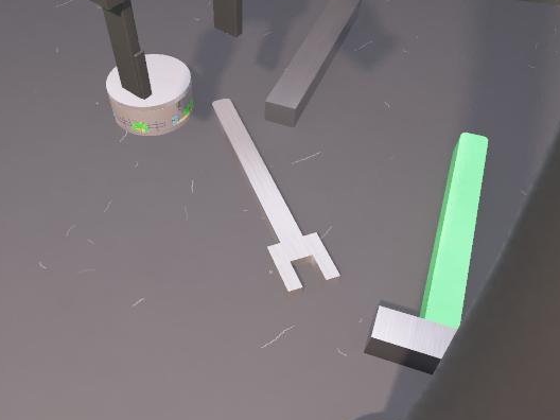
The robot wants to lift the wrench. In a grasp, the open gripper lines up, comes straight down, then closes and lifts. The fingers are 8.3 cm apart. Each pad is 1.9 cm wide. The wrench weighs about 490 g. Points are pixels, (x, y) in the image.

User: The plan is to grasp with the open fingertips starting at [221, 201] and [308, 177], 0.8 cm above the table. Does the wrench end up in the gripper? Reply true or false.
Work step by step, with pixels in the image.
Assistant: Way in: clear.
The fingers overlap it by 0.4 cm from their tips.
Width at the pads: 1.9 cm
Once gripped, the pads press on it head-on.
Weight: about 490 g
Center of mass: [264, 191], 0.1 cm horizontally from the middle of where it's gripped
The pads can hold that.
Answer: true
